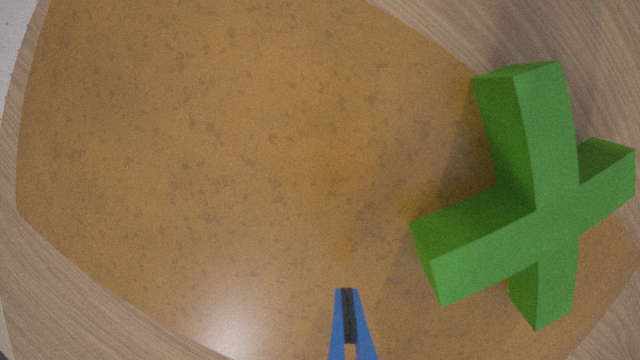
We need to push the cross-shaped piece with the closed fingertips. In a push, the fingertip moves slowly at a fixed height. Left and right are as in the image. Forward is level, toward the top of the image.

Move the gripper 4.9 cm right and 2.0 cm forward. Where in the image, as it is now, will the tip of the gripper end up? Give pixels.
[460, 250]

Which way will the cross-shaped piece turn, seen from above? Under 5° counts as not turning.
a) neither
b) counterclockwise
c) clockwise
a
